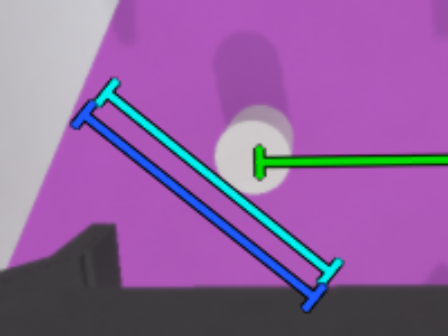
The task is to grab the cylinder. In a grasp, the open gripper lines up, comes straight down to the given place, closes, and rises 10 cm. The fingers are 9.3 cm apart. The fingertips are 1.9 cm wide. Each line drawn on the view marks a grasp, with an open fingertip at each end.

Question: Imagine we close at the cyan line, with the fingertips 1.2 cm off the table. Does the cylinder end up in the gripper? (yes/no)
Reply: no
